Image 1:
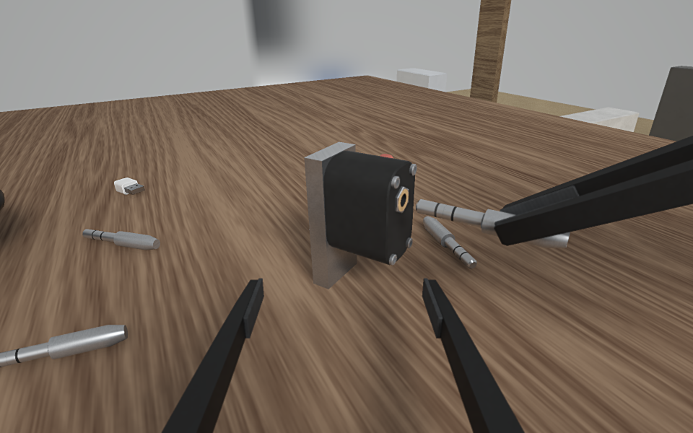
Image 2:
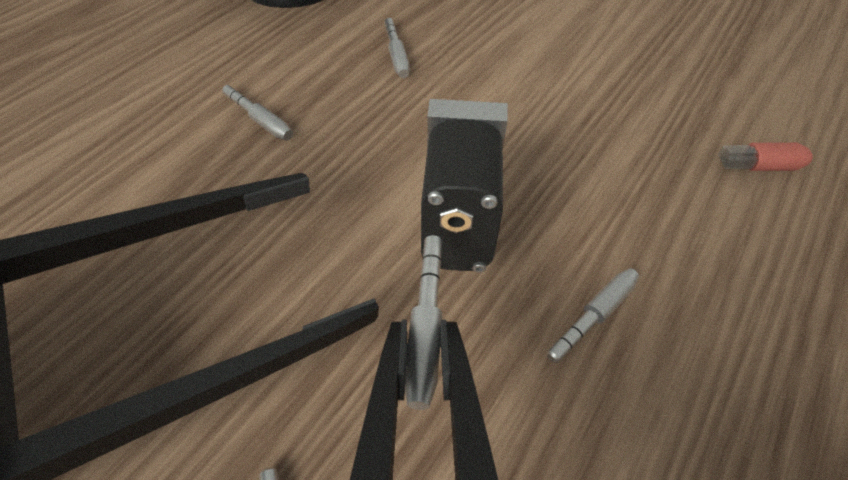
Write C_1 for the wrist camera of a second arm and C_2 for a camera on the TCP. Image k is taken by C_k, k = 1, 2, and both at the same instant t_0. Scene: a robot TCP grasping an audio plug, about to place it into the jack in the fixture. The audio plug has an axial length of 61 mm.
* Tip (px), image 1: [417, 205]
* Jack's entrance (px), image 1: [403, 200]
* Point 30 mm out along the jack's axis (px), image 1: [465, 214]
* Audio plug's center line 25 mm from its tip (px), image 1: [473, 218]
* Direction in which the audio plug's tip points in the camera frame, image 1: [-0.84, -0.23, 0.50]
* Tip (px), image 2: [433, 238]
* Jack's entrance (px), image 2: [456, 222]
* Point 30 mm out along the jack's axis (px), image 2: [451, 291]
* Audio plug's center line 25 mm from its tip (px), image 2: [428, 299]
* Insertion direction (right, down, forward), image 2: [0.08, -0.80, 0.60]
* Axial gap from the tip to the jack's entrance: 10.6 mm
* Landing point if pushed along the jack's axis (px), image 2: [435, 216]
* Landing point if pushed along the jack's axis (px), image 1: [396, 200]

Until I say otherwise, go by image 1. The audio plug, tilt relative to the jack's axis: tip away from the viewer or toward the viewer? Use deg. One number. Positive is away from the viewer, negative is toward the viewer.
0

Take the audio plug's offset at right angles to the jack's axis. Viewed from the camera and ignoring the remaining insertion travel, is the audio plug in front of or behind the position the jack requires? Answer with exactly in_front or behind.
in_front

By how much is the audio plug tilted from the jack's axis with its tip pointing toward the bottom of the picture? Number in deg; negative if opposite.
0
